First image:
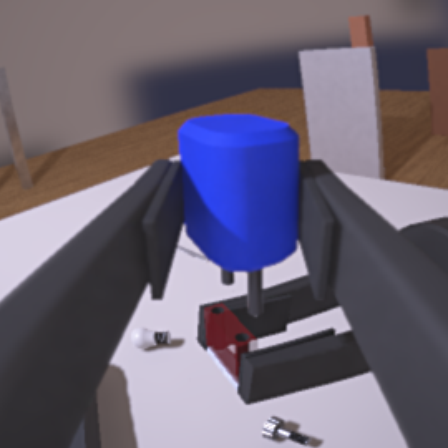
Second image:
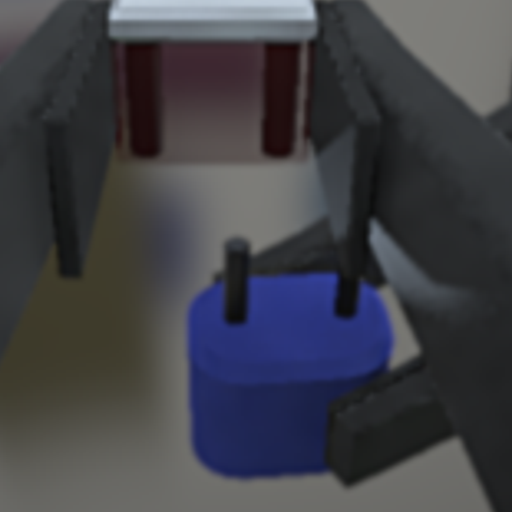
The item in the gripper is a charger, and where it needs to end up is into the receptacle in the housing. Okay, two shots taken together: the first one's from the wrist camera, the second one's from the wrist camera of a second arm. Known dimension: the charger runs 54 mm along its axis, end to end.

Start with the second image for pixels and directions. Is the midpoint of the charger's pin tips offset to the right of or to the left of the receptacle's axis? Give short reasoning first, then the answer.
Tip at [296, 240], receptacle at [212, 149]
Gap along the axis ≈ 19.7 mm
Pushed straight in, it lands at [303, 140]
Its miss has a component of 91.1 px to the right
Scale that way ≈ 6.88 px/mm
Offset = 91.1 / 6.88 = 13.2 mm
Answer: right
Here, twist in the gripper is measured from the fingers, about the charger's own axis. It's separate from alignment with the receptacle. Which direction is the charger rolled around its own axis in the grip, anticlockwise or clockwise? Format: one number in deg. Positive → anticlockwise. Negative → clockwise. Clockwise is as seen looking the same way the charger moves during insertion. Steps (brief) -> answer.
Across its tip, its midline runs from [224, 243] to [367, 236]
Square in the fingers, that would run from [233, 264] to [355, 217]
So it's rolled about 26° anticlockwise
Answer: 26
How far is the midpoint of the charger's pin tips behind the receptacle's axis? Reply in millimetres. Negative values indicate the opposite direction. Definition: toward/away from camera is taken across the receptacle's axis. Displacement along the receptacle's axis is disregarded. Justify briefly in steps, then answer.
The second image: tip at [296, 240], receptacle at [212, 149]
The first image: tip at [240, 297], receptacle at [229, 323]
Let g be the gap along the axis, d the offset away from the second image's camera, and s the offset to the right in the second image
s ≈ 13.2 mm
In the second image it looks 15.0 mm out along the axis: 0.82 g - 0.57 d + 0.04 s = 15.0
In the first image it looks 3.9 mm across the axis (right is positive): -0.87 d + 0.49 s = 3.9
Solving: g = 19.7 mm, d = 3.0 mm
Answer: 3.0
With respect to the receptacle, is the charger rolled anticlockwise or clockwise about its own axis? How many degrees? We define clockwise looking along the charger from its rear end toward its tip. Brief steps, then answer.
Across its tip, its midline runs from [224, 243] to [367, 236]
Matched to the receptacle, that would run from [224, 241] to [368, 238]
So it's rolled about 2° clockwise
Answer: 2 degrees clockwise
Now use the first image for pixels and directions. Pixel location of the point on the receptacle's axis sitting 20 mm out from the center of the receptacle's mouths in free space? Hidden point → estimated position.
[227, 276]
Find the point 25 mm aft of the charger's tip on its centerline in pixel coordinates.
[238, 223]
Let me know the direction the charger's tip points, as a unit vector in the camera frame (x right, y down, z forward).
[0.03, 0.99, 0.16]
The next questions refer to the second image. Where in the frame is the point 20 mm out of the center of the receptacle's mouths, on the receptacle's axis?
[212, 251]
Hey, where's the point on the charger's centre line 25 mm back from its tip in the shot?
[288, 342]
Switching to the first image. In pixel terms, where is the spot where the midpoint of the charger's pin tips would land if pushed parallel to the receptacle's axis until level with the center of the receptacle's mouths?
[242, 345]
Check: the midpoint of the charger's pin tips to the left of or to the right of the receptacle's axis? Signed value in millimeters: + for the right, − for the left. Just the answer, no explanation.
4.1
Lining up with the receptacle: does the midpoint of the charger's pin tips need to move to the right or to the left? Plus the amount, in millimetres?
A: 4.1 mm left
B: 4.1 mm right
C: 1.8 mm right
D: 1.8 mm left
A
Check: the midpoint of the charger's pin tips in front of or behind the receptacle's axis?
in front
